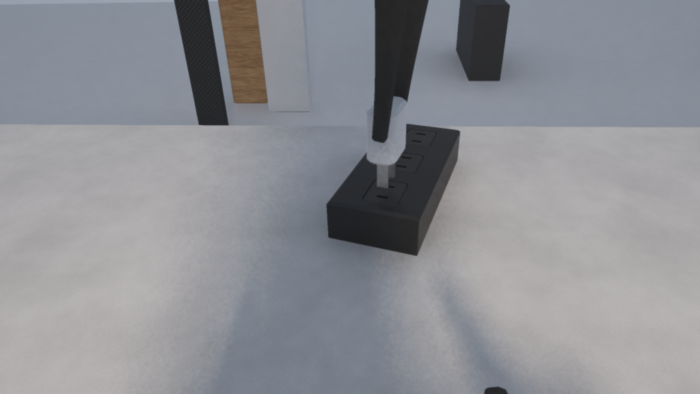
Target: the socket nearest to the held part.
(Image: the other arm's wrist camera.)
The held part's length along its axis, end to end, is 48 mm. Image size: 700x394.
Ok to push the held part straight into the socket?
Yes. It's lined up and straight, so slide it straight in.
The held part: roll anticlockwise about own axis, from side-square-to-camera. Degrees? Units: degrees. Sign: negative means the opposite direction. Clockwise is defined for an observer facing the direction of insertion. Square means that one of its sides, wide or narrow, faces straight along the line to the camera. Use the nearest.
-17
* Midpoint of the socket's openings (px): (385, 191)
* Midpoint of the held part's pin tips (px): (385, 182)
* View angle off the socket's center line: 59°
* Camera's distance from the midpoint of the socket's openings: 29.5 cm
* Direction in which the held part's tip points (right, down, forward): [0.03, 0.85, 0.52]
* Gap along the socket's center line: 6.6 mm
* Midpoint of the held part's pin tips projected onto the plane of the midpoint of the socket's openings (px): (385, 191)
